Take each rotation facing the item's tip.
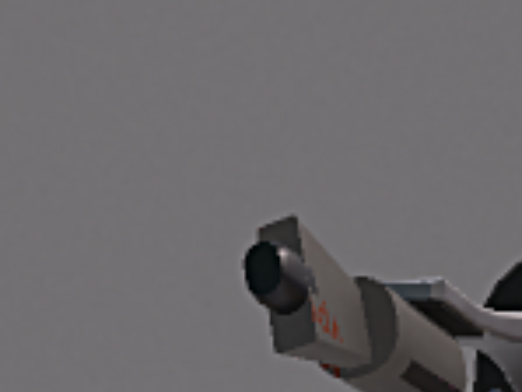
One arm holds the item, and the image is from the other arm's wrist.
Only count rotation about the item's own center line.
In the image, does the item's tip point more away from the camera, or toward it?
toward
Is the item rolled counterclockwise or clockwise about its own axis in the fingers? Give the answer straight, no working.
counterclockwise
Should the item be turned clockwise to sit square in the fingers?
yes
